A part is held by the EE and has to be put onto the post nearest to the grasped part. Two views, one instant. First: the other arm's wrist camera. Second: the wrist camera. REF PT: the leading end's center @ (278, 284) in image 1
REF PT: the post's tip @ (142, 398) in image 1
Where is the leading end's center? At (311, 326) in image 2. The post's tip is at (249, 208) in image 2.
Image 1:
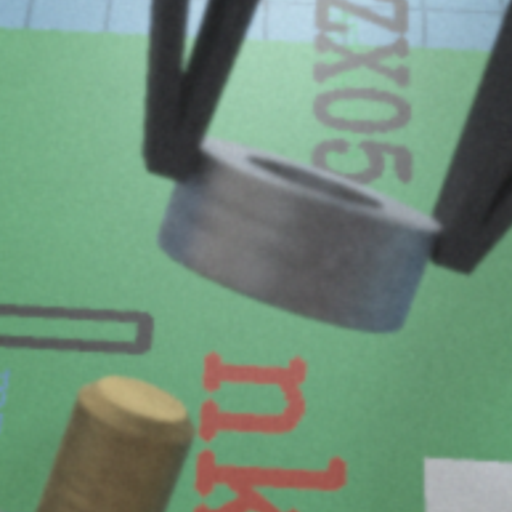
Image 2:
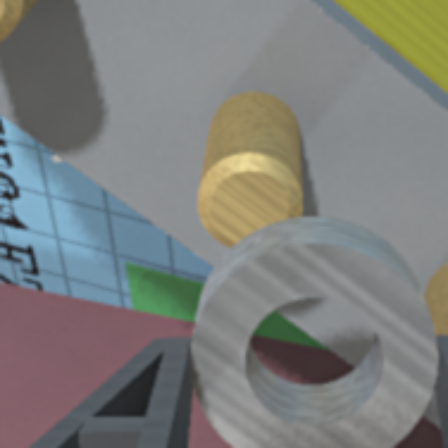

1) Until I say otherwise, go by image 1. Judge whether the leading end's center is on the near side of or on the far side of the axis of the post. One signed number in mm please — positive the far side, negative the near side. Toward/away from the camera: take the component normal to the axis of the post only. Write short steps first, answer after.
Image 1: leading end at (278, 284), post at (142, 398)
Image 2: leading end at (311, 326), post at (249, 208)
Let g be the gap along the axis, d the offset away from image 1's camera, and s the offset to the right in image 1
s ≈ 6.3 mm
In image 1 it looks 11.0 mm out along the axis: 0.94 g + 0.34 d - 0.01 s = 11.0
In image 2 it looks 9.2 mm out along the axis: 0.36 g - 0.92 d + 0.15 s = 9.2
Solving: g = 13.2 mm, d = -3.8 mm
Final answer: -3.8

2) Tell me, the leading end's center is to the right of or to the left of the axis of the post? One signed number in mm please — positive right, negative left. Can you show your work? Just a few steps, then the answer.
Leading end at (278, 284), post at (142, 398)
Gap along the axis ≈ 13.1 mm
Pushed straight on, it lands at (215, 445)
Its miss has a component of 84.3 px right
Scale that way ≈ 13.31 px/mm
Offset = 84.3 / 13.31 = 6.3 mm
Final answer: 6.3

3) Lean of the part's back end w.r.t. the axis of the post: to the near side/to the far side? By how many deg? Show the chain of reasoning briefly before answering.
Leading end at (278, 284)
10 mm back along its center line: (327, 150)
If it were straight, that would be at (330, 153)
The difference has a component of 2.6 px to the far side
At about 2.77 px/mm, that's 2.6 / 2.77 = 0.9 mm
Its back end leans asin(0.9 / 10) = 5° that way, so its leading end points to the near side
Final answer: far side, 5 deg

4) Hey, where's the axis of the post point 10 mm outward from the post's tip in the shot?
(187, 278)

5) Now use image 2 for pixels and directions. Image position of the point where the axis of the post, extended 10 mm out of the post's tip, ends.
(247, 252)

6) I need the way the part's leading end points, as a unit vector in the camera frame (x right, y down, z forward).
[-0.02, -0.33, 0.94]

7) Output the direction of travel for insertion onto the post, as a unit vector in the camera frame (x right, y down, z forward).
[-0.02, -0.42, 0.91]

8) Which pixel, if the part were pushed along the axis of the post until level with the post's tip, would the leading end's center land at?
(308, 261)
